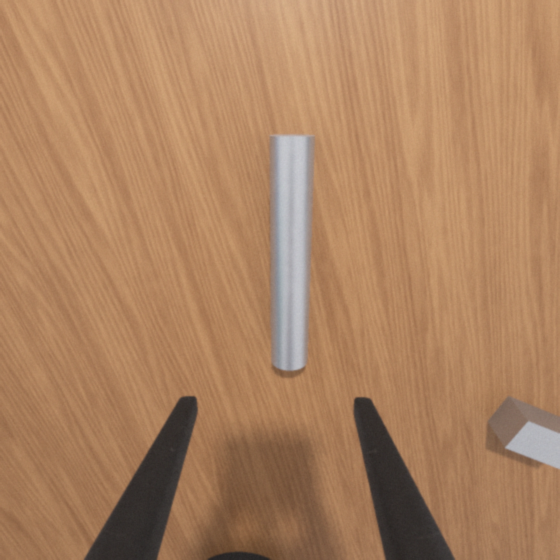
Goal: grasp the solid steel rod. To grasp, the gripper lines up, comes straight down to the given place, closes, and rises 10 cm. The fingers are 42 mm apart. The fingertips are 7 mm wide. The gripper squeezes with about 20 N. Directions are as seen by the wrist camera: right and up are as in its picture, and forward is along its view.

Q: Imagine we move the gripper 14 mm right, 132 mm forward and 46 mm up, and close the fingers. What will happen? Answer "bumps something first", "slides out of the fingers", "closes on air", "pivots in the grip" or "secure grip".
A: secure grip
